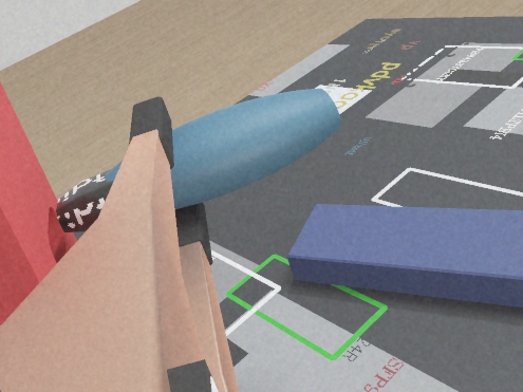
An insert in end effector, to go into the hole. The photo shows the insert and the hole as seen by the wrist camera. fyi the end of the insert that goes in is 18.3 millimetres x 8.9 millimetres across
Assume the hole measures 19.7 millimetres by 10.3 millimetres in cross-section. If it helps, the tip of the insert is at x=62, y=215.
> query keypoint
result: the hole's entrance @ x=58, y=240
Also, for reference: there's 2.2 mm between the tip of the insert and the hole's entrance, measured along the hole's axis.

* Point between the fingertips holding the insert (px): x=169, y=158
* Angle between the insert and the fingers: 98.9°
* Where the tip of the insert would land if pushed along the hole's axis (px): x=53, y=219
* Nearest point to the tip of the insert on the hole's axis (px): x=67, y=236
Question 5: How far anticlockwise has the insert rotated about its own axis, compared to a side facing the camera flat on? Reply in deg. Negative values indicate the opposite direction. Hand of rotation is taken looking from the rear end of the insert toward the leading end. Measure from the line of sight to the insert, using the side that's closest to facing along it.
17.0
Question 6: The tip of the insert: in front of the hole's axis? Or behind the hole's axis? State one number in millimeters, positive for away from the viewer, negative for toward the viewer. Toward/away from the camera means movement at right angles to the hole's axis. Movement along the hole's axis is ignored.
3.0
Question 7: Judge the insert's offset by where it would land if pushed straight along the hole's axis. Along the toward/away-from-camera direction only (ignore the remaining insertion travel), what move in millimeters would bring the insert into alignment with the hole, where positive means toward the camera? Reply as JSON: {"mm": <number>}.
{"mm": 3.0}
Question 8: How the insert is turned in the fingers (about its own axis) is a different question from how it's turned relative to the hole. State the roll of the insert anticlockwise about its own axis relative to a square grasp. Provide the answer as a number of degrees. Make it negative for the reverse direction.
-9.0
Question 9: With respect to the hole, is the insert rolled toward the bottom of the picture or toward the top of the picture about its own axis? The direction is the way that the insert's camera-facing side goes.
Up
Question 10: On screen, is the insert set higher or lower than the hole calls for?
higher
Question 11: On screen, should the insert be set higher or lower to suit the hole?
lower
